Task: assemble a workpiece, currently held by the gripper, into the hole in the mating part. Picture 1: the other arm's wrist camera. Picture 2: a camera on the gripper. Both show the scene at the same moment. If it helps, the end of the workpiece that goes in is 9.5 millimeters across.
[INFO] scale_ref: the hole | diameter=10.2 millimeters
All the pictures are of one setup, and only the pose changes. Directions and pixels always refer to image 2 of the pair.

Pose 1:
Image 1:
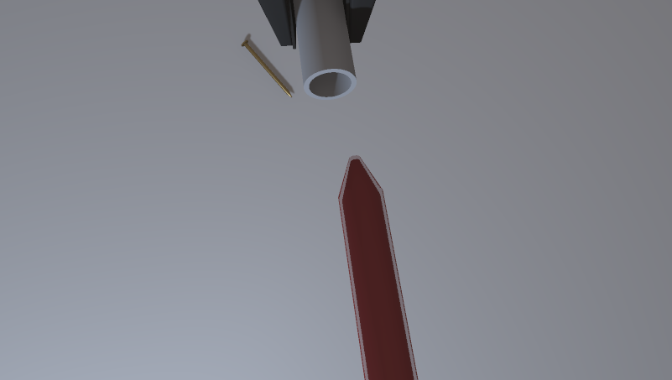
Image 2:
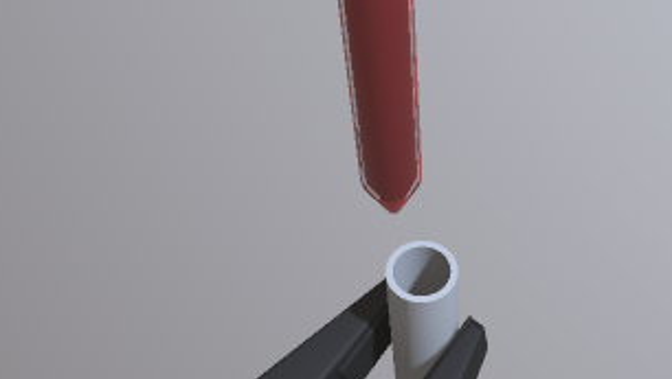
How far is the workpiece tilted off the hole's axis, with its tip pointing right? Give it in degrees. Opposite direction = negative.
0
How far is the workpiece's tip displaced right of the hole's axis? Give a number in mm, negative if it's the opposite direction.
-4.0
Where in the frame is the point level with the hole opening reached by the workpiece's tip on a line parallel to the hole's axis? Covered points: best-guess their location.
[398, 275]
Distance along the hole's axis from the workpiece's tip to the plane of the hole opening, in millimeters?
20.8 mm

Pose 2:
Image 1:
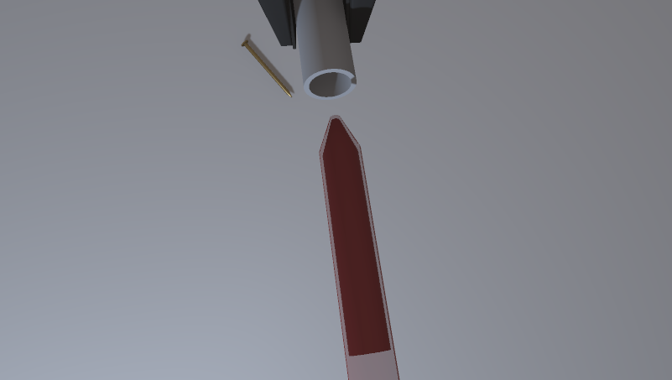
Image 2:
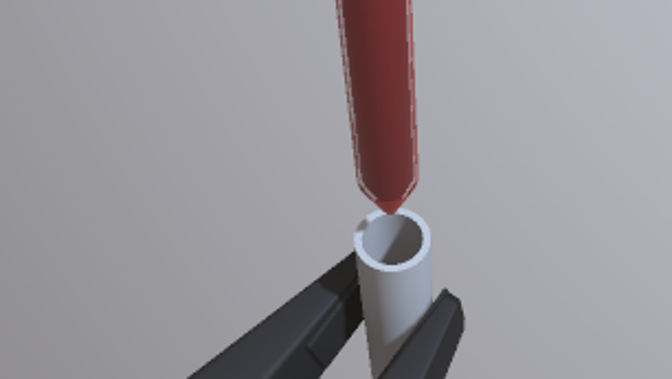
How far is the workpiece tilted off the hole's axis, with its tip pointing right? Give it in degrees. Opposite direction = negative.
0
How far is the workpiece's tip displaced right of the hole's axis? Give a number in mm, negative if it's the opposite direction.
0.0
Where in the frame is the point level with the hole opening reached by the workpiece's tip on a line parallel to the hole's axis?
[392, 238]
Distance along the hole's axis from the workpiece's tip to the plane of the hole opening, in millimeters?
8.8 mm

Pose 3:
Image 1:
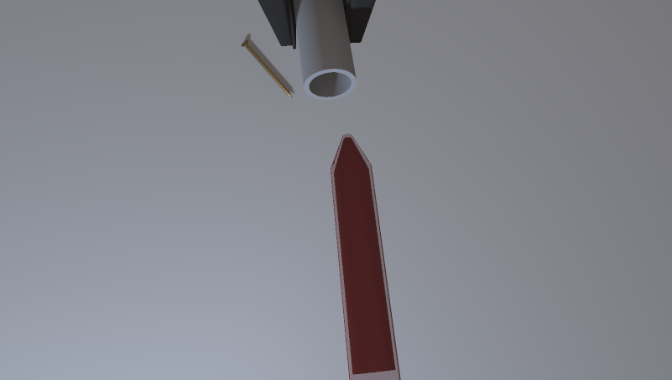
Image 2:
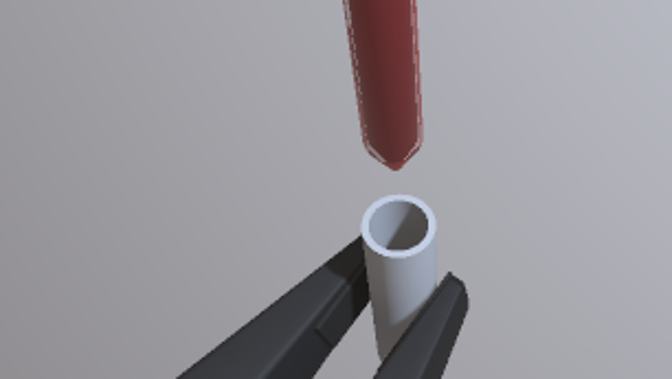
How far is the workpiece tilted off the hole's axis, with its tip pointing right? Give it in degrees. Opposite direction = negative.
1
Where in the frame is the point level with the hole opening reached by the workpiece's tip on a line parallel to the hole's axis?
[398, 205]
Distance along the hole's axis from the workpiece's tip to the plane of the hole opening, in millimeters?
12.4 mm

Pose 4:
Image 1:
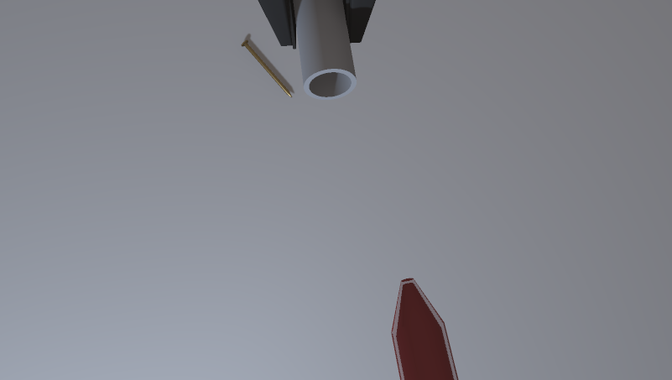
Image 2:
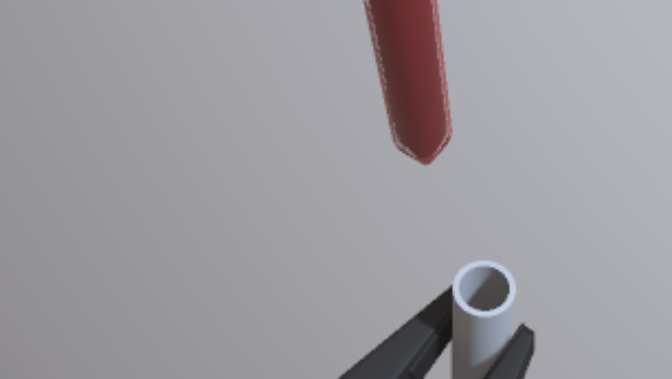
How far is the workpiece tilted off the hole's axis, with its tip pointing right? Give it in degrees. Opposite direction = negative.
4
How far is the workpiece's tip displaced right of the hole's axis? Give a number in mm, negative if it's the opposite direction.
-11.0
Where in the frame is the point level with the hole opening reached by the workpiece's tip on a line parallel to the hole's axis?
[429, 293]
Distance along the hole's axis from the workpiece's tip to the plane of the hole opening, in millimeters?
48.3 mm
